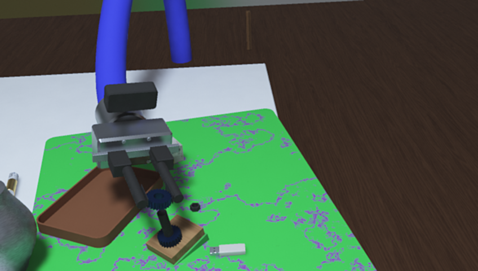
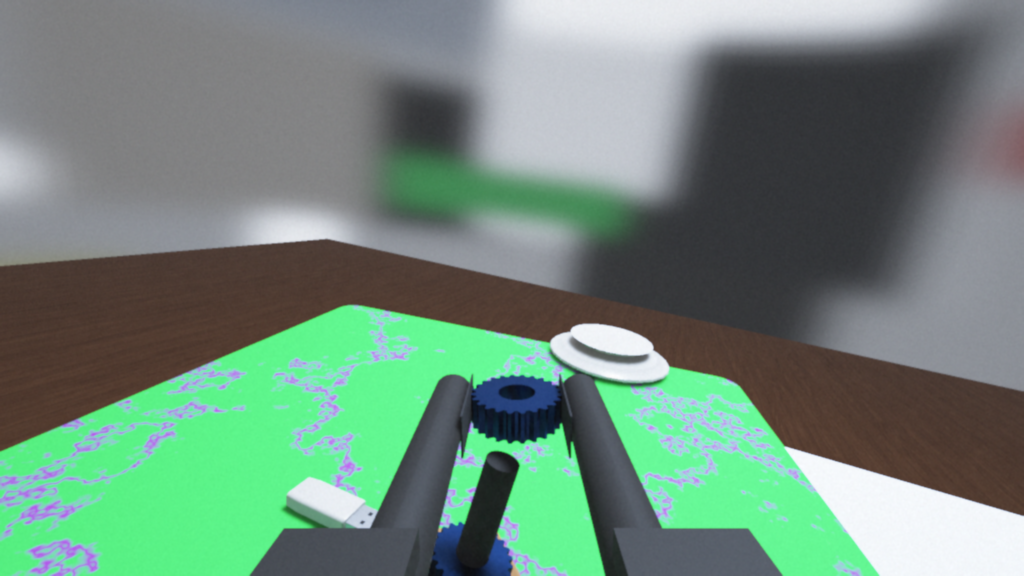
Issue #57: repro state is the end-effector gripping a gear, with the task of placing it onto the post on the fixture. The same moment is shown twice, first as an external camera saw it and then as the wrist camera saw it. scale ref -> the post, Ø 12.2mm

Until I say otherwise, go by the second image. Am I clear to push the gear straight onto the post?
No. Tilt the gear's tail end 16.7° right and 4.1° farther from the camera, pivoting on its leading end. Then slide it straight on.
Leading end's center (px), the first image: (158,202)
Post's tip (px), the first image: (161,212)
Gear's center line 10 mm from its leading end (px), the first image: (158,196)
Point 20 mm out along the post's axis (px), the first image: (157,200)
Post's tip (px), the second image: (503,461)
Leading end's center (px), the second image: (516,419)
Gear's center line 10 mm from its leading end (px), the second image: (516,391)
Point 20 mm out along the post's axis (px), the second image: (520,409)
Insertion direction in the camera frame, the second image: [-0.29, 0.94, 0.16]
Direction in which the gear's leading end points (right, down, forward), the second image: [0.00, 0.98, 0.19]
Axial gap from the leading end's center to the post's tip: 16.1 mm
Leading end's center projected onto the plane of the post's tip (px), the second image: (503,461)
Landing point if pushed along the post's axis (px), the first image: (161,212)
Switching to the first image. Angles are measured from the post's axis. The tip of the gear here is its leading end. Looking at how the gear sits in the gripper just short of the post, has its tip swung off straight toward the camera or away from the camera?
Its tip has swung 2.8° toward the camera.
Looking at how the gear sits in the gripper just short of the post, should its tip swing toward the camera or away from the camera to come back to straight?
Its tip should swing 2.8° away from the camera.
